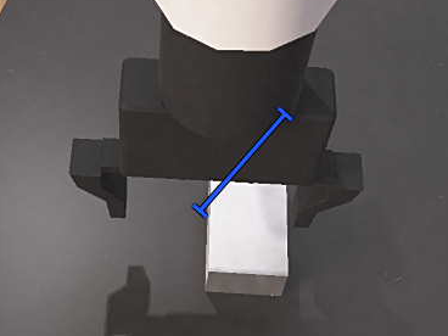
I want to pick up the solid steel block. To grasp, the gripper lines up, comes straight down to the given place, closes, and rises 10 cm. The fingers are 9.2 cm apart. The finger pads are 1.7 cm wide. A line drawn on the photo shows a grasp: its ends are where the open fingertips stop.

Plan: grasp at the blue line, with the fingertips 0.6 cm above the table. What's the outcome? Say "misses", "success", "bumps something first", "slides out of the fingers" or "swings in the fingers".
bumps something first
